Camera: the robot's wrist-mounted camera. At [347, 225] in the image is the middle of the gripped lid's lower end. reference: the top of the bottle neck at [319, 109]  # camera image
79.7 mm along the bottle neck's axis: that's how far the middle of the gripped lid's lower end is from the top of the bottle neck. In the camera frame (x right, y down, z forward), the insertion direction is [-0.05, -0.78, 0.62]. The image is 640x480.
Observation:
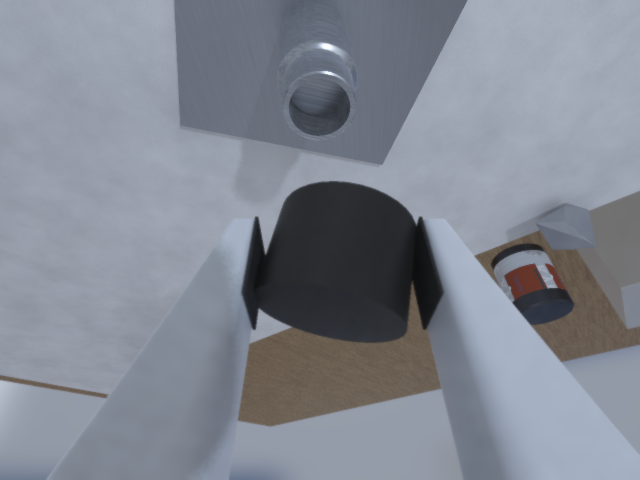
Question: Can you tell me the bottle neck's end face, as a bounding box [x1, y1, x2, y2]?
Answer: [283, 73, 355, 139]
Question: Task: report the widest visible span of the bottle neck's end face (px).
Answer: 72
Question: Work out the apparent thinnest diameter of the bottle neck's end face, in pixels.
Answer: 66
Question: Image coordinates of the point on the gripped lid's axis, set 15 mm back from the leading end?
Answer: [337, 270]
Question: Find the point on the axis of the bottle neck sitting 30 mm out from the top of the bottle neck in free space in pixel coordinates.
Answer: [322, 149]
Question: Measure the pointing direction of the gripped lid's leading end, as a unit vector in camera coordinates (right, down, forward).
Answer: [0.22, -0.84, 0.49]
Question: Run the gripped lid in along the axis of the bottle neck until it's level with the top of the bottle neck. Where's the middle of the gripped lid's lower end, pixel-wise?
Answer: [330, 88]
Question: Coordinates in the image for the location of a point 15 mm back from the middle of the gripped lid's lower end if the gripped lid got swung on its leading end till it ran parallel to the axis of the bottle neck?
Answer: [352, 267]
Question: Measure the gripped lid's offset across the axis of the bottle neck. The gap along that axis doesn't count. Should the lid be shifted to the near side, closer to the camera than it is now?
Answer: No
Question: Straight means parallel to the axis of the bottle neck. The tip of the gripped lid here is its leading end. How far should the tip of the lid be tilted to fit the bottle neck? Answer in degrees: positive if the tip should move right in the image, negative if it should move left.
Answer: -16°
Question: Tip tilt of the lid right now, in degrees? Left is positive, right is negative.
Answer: -16°
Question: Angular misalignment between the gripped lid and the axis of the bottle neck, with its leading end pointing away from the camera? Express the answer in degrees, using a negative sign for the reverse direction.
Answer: -6
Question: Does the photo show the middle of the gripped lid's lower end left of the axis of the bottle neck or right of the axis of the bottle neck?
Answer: right
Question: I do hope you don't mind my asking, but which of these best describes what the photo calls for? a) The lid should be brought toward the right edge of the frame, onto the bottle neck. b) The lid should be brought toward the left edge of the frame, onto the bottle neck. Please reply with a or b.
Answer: b
